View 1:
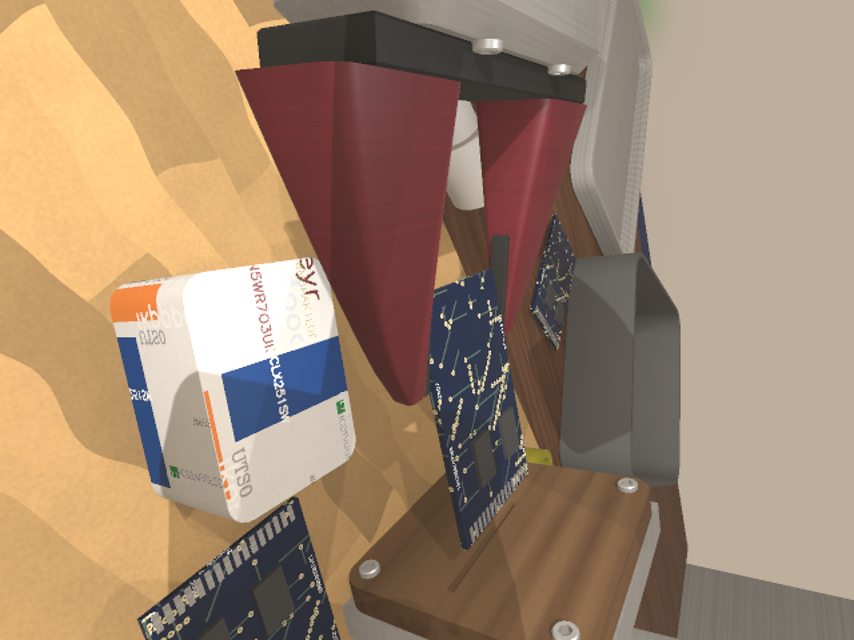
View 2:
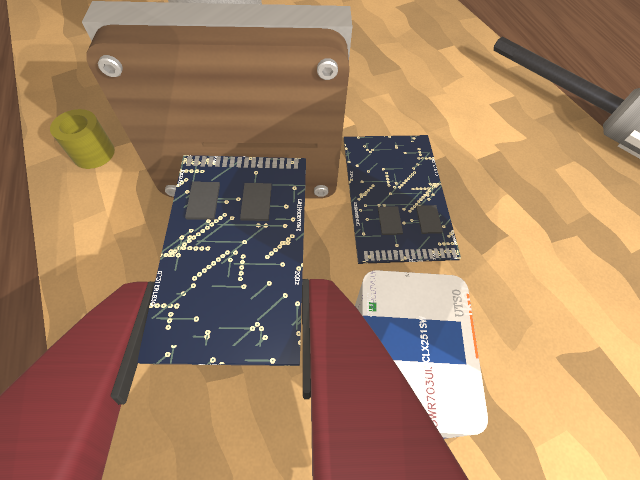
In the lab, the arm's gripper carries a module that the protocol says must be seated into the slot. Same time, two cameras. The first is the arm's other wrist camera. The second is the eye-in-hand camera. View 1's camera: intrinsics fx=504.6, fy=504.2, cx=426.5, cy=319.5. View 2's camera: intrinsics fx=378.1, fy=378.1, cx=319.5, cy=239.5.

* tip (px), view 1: [499, 507]
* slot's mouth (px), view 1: [485, 541]
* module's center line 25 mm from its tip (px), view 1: [480, 412]
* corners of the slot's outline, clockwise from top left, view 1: [510, 501], [517, 502], [454, 592], [446, 589]
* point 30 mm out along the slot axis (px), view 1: [466, 431]
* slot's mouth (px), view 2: [260, 145]
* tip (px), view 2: [245, 158]
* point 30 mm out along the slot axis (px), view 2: [253, 228]
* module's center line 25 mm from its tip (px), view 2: [235, 234]
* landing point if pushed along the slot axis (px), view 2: [247, 136]
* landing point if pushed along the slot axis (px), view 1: [503, 536]

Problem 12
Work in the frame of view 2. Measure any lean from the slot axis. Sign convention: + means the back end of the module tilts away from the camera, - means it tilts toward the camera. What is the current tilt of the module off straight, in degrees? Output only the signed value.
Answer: +2

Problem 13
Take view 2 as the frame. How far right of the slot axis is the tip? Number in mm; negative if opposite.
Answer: -3.9

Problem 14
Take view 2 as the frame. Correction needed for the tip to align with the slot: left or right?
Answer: right

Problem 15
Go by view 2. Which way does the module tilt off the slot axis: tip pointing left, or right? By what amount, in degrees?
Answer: 1° right

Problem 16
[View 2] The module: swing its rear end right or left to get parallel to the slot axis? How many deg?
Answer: 1° right

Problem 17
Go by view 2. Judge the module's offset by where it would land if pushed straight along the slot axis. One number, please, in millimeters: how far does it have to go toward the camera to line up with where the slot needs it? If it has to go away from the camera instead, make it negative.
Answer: -2.8 mm

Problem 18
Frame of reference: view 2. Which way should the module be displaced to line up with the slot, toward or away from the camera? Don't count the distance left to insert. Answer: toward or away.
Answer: away

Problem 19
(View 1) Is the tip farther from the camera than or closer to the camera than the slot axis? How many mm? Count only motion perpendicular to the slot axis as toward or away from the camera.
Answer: 1.0 mm farther

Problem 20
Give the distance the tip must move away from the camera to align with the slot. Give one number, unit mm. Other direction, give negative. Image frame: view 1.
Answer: -1.0
